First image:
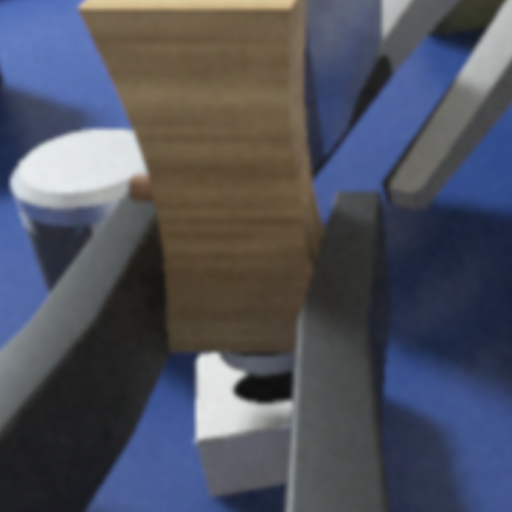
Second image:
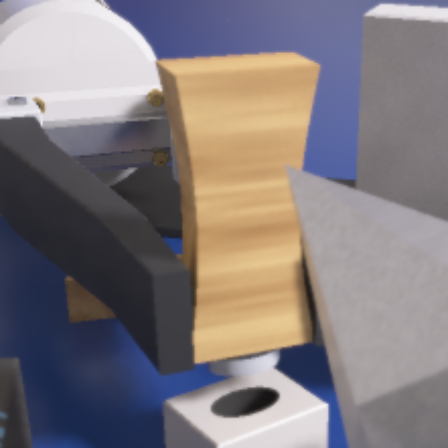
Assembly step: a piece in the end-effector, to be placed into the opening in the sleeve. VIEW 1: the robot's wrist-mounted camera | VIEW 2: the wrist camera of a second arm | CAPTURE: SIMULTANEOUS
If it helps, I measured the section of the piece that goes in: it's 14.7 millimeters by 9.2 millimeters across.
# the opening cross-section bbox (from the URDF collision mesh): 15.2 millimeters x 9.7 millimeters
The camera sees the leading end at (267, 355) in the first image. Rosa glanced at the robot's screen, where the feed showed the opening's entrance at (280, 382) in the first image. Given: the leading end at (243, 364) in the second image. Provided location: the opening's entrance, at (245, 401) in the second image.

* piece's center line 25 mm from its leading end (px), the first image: (241, 218)
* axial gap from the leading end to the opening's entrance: 7.4 mm
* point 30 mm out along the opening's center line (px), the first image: (251, 224)
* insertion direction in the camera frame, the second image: [-0.03, 0.87, 0.50]
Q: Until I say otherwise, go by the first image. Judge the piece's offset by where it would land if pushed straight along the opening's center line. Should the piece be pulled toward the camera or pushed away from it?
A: pushed
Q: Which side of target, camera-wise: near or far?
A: Near.
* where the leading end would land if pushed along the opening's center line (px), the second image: (244, 396)
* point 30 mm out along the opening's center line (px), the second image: (242, 262)
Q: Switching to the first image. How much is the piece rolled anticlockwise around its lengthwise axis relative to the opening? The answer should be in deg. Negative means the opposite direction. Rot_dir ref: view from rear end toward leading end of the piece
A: -13.7
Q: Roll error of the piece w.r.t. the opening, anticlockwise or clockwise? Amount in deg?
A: 13.7 degrees clockwise
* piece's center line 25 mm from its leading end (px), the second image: (241, 246)
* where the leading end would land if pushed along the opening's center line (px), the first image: (274, 391)
